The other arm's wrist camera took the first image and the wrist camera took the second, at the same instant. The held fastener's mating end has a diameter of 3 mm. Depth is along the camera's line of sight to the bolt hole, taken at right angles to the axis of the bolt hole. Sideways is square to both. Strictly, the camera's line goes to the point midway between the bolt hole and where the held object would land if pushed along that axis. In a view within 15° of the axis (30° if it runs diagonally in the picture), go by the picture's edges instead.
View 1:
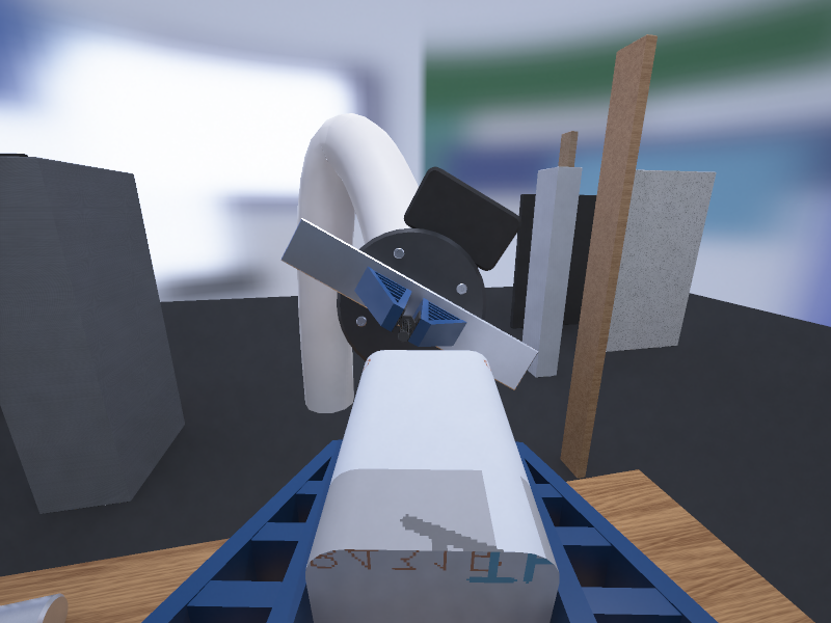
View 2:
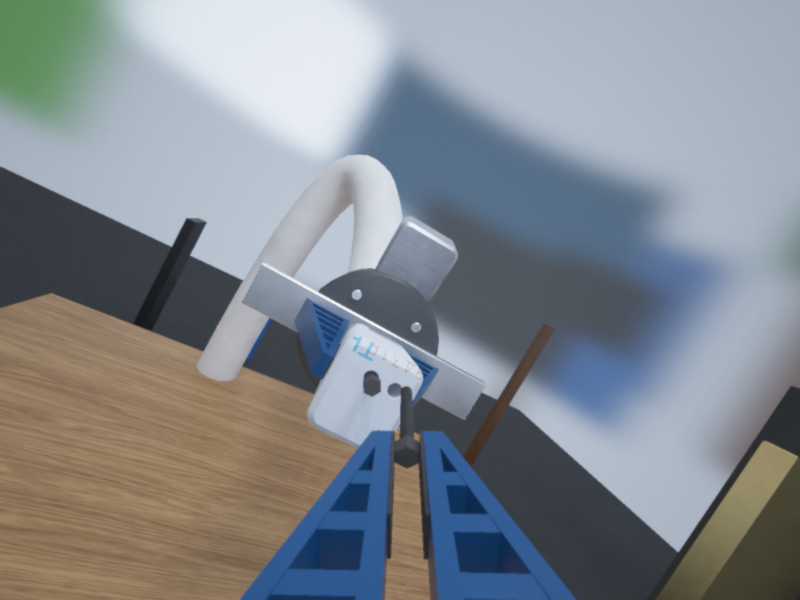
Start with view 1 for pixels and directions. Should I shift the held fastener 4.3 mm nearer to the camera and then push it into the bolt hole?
Not yet. That move goes the wrong way. Swing the held fastener's rear end 15° nearer to the camera, pivoting on its tip. Move the held fastener 4.3 mm further from the camera. Then push it straight in.
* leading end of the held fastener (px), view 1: [403, 336]
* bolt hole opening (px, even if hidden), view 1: [397, 382]
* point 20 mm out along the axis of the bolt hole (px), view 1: [402, 340]
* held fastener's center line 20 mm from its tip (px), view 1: [406, 324]
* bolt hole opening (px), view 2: [394, 390]
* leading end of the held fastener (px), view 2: [406, 390]
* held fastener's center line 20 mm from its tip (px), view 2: [406, 443]
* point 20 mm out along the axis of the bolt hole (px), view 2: [403, 415]
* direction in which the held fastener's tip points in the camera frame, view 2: [0.01, -0.26, 0.97]
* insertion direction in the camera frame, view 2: [-0.12, -0.02, 0.99]
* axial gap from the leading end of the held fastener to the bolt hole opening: 14.0 mm
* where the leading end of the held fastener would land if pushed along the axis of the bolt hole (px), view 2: [399, 377]
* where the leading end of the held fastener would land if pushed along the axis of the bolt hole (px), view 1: [400, 365]
